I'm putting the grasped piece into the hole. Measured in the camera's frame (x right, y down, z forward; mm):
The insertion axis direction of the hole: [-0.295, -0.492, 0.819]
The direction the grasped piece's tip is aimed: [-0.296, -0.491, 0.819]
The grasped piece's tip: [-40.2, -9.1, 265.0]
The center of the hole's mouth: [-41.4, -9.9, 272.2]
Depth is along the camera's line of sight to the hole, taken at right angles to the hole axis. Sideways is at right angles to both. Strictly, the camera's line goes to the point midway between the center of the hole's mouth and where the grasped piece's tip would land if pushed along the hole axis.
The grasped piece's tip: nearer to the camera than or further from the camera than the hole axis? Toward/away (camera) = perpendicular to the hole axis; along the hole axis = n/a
nearer
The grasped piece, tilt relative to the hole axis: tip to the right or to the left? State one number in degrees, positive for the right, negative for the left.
0
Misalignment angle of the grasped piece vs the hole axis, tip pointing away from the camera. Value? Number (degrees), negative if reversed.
0
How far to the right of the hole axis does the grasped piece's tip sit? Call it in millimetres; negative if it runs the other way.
0.0
